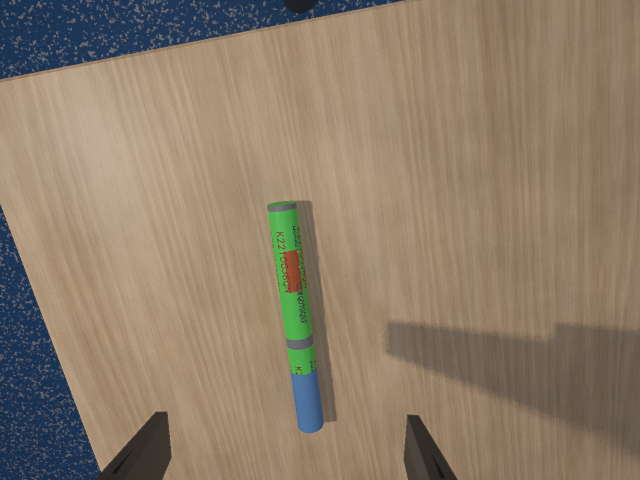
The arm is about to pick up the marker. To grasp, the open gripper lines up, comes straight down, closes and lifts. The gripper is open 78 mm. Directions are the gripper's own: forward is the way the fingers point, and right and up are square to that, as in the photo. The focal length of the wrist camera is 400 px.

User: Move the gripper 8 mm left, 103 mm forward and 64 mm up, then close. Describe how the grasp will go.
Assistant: It's held firmly, and lifts cleanly.

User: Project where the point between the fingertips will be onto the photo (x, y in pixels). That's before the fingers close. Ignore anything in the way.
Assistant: (288, 198)

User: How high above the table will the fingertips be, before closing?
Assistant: 7 mm

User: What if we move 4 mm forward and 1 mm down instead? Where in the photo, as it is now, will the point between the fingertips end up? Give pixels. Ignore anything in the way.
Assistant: (288, 430)

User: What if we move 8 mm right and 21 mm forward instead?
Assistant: (312, 397)

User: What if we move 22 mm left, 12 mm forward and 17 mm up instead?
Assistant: (227, 368)

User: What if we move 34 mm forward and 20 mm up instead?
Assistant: (294, 333)

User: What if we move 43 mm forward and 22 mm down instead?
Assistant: (295, 407)

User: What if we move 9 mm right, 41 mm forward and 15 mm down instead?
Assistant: (316, 397)
